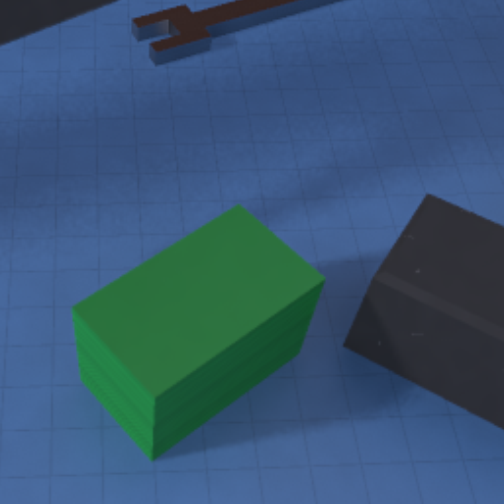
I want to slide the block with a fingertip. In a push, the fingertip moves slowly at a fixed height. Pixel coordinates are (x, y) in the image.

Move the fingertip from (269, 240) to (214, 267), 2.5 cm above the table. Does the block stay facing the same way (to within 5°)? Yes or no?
No
